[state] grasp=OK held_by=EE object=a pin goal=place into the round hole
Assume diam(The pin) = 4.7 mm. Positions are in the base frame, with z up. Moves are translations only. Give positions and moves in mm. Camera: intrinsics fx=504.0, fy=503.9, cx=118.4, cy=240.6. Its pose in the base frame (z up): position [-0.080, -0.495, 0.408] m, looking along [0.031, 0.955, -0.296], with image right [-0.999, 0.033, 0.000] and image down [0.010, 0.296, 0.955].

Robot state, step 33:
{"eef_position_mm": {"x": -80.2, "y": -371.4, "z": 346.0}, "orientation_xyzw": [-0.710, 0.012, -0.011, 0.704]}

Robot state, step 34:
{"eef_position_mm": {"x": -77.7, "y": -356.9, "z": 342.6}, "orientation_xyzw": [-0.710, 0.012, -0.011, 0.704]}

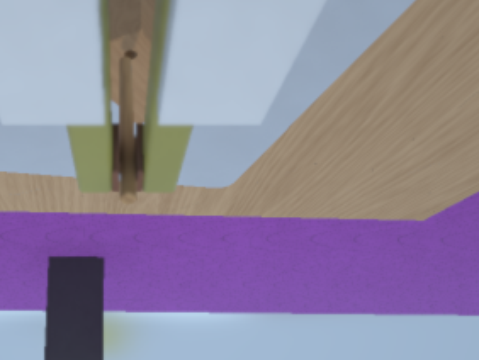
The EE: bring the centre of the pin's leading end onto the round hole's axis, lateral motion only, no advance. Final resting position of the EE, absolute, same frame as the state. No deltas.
{"x": -79.6, "y": -354.8, "z": 342.6}

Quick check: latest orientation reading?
[-0.710, 0.012, -0.011, 0.704]

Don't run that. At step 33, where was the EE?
{"x": -80.2, "y": -371.4, "z": 346.0}
